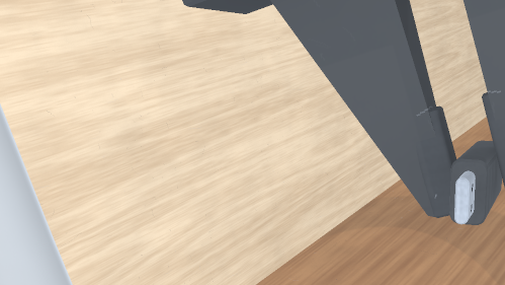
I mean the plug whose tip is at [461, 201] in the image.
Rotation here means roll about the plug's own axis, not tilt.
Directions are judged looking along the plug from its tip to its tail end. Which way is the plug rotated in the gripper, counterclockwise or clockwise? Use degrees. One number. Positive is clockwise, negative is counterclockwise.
18
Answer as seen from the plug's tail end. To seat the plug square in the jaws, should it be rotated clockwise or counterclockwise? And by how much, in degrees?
clockwise, 18 degrees
